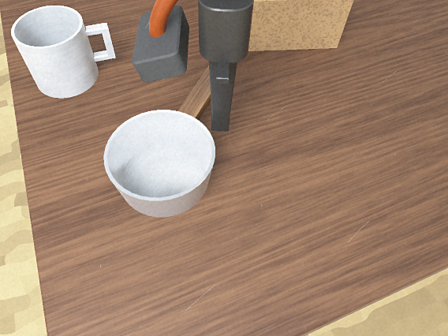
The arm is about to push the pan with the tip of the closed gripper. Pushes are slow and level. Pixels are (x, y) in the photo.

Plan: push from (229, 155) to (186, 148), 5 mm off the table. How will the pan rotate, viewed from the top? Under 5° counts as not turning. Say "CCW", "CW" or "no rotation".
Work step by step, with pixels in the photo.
In the photo, it goes mostly left.
The center of mass is at (166, 161). Projected to the push's height, it's at (167, 168).
The push's line passes above the center of mass.
Pushing left, above the center of mass, turns it counterclockwise.
Answer: CCW
